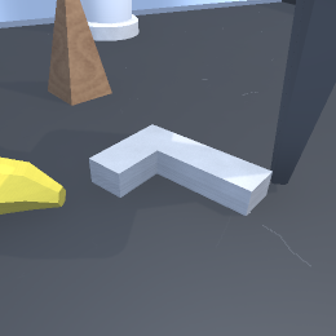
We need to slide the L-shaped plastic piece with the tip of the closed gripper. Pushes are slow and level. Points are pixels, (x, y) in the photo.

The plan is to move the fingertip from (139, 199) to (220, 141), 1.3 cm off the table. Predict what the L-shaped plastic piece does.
It slides, and turns counterclockwise by about 40° (seen from above).

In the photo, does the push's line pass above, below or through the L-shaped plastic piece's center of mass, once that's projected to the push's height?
Below it

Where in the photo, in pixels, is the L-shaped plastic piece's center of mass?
(174, 165)
